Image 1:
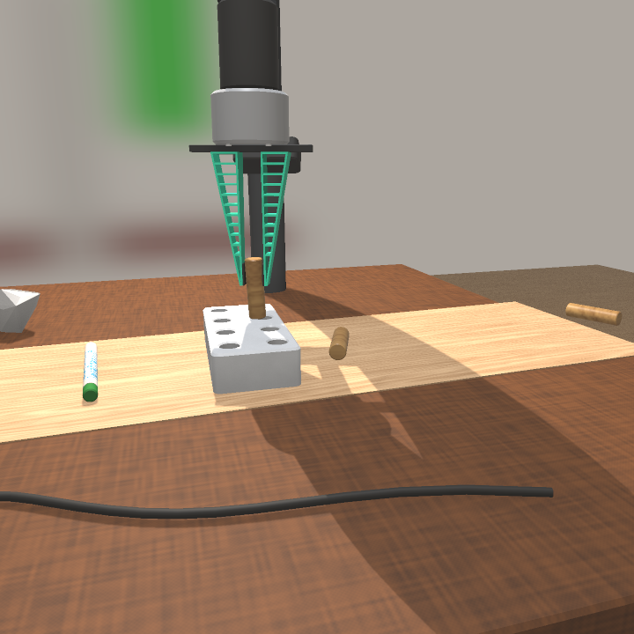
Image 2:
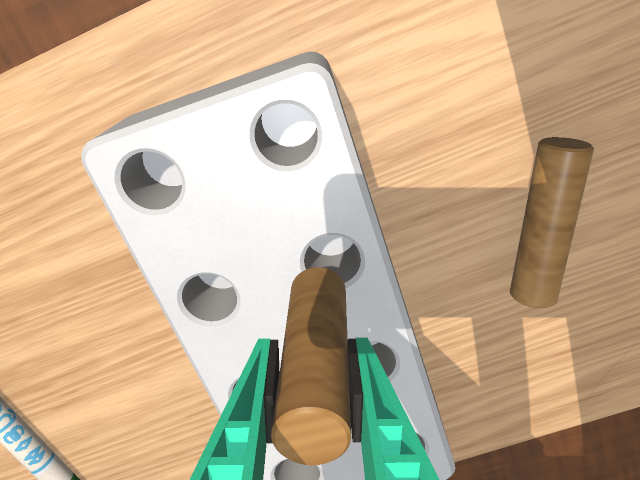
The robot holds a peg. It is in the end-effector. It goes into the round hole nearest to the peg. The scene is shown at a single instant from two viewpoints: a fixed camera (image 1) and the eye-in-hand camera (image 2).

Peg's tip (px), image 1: x=257, y=317
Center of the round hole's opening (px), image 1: x=263, y=317
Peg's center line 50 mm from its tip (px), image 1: x=253, y=264
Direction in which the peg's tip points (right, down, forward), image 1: [0.04, 0.96, 0.29]
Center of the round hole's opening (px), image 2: x=332, y=262
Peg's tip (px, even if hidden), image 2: x=318, y=289
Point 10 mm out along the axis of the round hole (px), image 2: x=333, y=279
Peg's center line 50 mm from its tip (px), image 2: x=312, y=419
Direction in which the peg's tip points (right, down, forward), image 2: [0.02, -0.45, 0.89]
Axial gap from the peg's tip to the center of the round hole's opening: 2.0 mm
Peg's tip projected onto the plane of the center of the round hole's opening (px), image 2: x=318, y=286
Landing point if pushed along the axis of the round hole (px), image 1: x=257, y=319

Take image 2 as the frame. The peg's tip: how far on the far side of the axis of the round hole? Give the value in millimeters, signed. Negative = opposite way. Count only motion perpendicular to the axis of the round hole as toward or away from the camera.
+7.6

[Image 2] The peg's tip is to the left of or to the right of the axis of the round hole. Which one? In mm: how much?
Left, 4.4 mm

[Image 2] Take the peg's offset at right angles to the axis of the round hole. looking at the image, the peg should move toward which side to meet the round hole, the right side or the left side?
the right side

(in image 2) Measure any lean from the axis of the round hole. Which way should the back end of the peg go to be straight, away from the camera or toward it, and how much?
Toward the camera, 2 degrees.

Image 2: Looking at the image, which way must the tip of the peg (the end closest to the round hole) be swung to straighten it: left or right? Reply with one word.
left

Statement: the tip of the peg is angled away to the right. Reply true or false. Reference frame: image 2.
true

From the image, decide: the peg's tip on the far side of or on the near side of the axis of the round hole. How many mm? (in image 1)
Near side, 6.8 mm

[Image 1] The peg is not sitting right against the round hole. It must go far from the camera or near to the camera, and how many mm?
Far from the camera, by 6.8 mm.
